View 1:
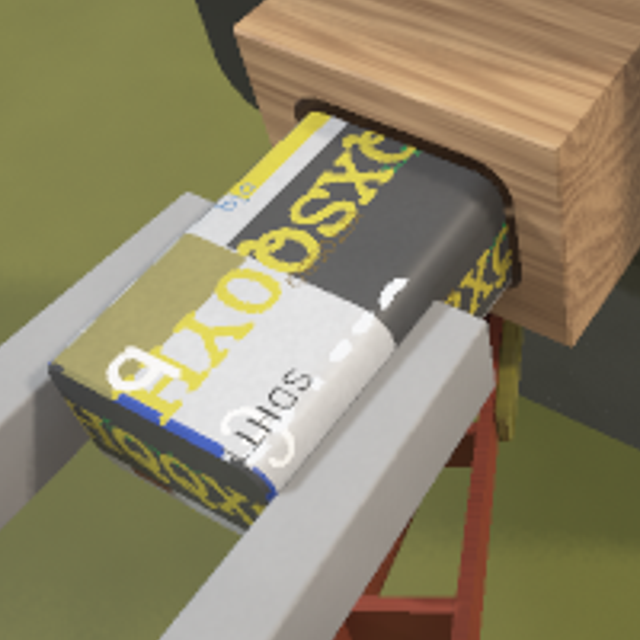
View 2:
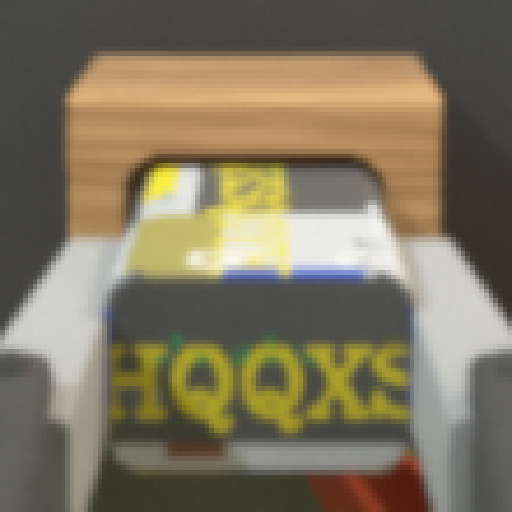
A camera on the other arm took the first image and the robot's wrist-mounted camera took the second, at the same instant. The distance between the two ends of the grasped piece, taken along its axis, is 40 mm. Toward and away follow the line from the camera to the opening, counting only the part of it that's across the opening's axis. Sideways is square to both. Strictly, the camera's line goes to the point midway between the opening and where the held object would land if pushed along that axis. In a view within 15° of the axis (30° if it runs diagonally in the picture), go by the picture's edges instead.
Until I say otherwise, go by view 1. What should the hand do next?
It's lined up and straight, so slide it straight in.
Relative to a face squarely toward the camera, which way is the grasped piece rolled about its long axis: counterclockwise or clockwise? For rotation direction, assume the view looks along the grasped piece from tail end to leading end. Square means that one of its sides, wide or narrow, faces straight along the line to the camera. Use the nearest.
counterclockwise
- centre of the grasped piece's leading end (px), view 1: [411, 197]
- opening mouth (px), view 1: [408, 195]
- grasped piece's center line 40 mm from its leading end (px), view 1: [176, 463]
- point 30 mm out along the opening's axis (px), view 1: [240, 383]
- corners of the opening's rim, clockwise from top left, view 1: [285, 86], [510, 171], [525, 300], [324, 215]
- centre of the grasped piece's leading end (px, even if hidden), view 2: [260, 246]
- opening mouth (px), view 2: [254, 247]
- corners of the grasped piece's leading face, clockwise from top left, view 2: [144, 169], [375, 169], [373, 321], [147, 321]
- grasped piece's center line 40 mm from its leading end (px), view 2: [259, 372]
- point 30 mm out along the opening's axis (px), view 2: [253, 334]
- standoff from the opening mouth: 0 mm
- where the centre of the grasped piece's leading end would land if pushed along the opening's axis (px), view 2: [260, 246]
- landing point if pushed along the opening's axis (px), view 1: [412, 196]
